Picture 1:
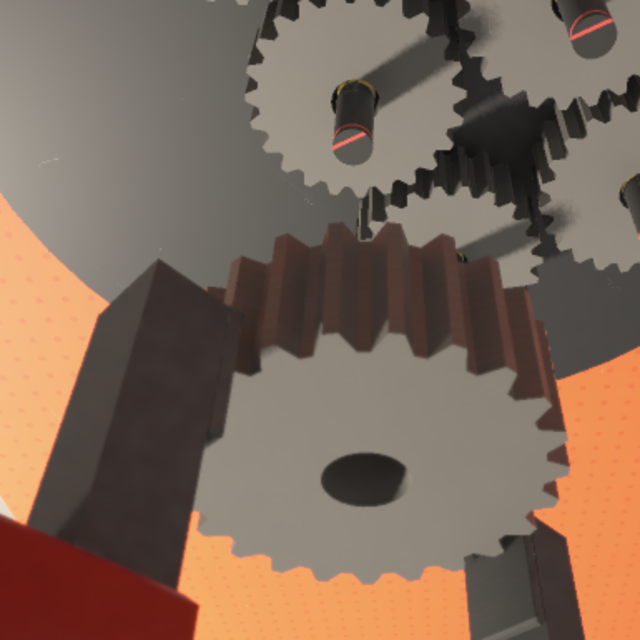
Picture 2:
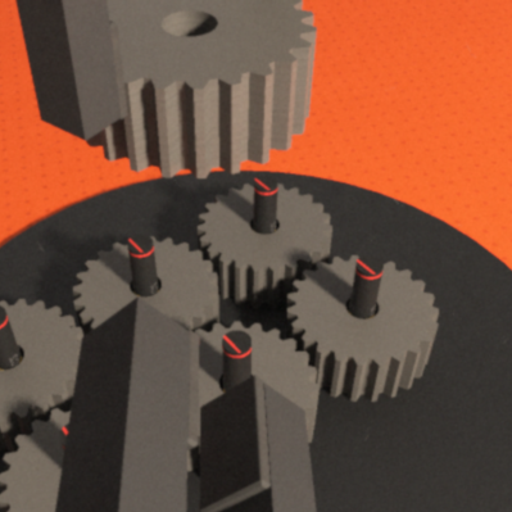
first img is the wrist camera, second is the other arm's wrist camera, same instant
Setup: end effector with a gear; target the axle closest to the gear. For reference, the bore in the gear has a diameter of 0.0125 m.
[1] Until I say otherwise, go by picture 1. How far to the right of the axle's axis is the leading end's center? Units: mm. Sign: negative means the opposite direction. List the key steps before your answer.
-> Leading end at [367, 369], axle at [352, 147]
Gap along the axis ≈ 83.2 mm
Pushed straight on, it lands at [374, 109]
Its miss has a component of 20.3 px right
Scale that way ≈ 4.33 px/mm
Offset = 20.3 / 4.33 = 4.7 mm
=> 4.7
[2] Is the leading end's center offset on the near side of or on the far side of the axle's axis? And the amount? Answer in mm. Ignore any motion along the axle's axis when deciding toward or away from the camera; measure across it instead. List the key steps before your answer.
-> Picture 1: leading end at [367, 369], axle at [352, 147]
Picture 2: leading end at [193, 108], axle at [236, 341]
Let g be the gap along the axis, d the offset away from picture 1's camera, and s the offset to the right in picture 1
s ≈ 4.7 mm
In picture 1 it looks 33.1 mm out along the axis: 0.5 g + 0.86 d - 0.02 s = 33.1
In picture 2 it looks 56.3 mm out along the axis: 0.64 g + 0.09 d + 0.76 s = 56.3
Solving: g = 83.8 mm, d = -10.1 mm
=> 10.1 mm to the near side
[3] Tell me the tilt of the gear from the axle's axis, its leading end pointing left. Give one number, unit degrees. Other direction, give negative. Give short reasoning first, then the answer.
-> Leading end at [367, 369]
20 mm back along its center line: [366, 472]
If it were straight, that would be at [364, 471]
The difference has a component of 2.2 px right
At about 7.19 px/mm, that's 2.2 / 7.19 = 0.3 mm
Its rear end leans asin(0.3 / 20) = 1° that way, so its leading end points left
=> 1
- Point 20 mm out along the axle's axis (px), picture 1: [349, 195]
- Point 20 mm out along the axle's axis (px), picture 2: [236, 298]
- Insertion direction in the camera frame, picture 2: [0.02, 0.67, 0.74]
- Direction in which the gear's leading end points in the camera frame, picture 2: [0.01, 0.69, 0.73]
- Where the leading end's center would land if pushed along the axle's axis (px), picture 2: [204, 333]
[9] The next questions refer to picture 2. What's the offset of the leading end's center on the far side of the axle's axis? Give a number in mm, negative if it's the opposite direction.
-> 3.9
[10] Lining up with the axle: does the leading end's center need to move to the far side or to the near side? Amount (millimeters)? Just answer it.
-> 3.9 mm to the near side
